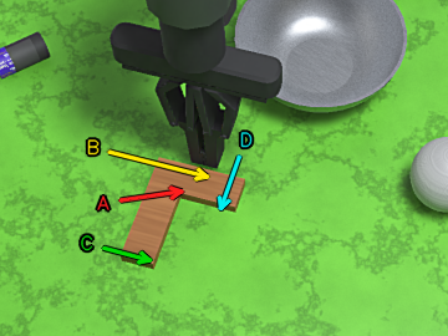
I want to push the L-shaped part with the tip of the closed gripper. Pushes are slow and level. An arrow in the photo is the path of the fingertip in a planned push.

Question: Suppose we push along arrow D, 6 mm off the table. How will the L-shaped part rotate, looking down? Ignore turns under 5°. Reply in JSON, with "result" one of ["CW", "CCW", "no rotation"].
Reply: {"result": "CW"}
